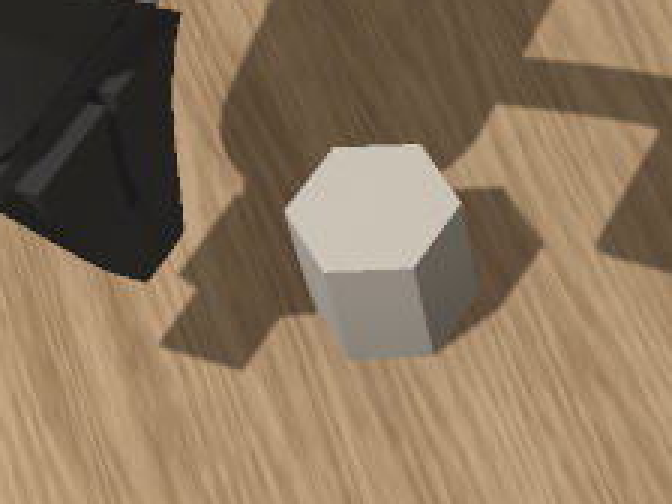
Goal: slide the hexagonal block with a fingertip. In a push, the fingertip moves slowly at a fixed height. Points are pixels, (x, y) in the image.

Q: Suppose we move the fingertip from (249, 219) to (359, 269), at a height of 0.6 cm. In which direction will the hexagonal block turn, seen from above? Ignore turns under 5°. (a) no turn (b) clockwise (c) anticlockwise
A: a
